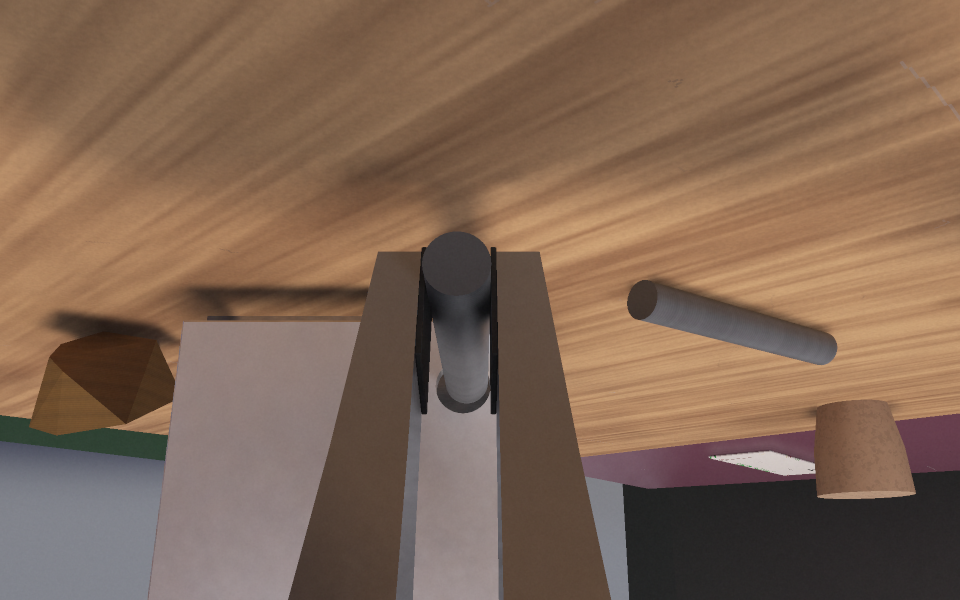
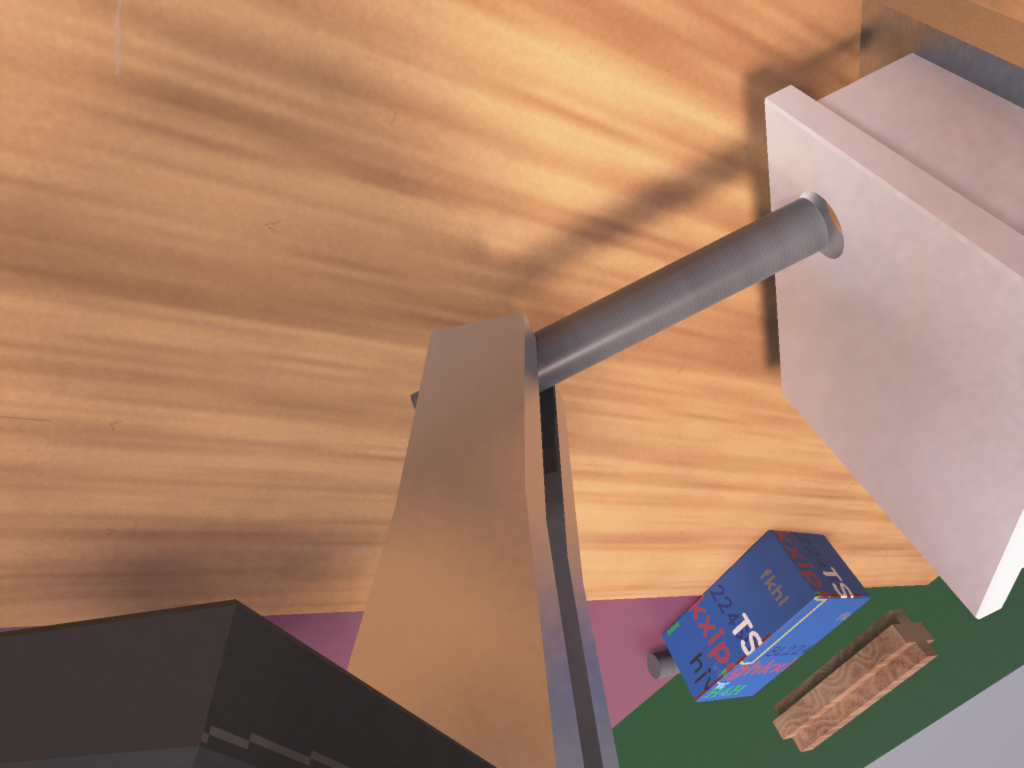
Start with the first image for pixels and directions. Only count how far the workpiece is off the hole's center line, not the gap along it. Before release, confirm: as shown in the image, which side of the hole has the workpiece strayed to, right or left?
Right
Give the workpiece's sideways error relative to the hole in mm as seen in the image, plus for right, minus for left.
+0.7 mm
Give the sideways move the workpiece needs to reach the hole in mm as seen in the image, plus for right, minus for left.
-0.7 mm
